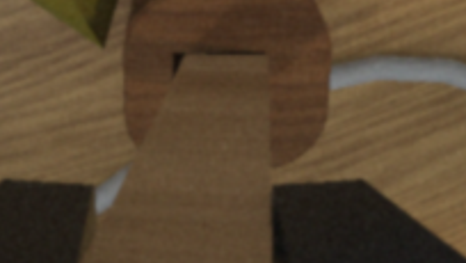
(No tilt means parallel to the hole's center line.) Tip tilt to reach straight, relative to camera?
12° toward the camera.
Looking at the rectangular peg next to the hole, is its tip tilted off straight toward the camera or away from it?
Its tip is tilted off away from the camera.
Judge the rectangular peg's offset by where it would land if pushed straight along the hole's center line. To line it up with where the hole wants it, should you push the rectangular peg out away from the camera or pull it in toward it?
Push out
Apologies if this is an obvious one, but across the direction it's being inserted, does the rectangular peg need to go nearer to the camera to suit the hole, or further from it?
further
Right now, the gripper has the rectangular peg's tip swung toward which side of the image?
Right
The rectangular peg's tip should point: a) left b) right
a
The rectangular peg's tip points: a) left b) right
b
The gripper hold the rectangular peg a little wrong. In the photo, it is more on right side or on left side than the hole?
Right side
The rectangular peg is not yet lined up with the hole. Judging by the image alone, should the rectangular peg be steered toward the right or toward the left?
Toward the left
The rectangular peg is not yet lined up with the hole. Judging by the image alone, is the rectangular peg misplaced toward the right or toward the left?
Toward the right
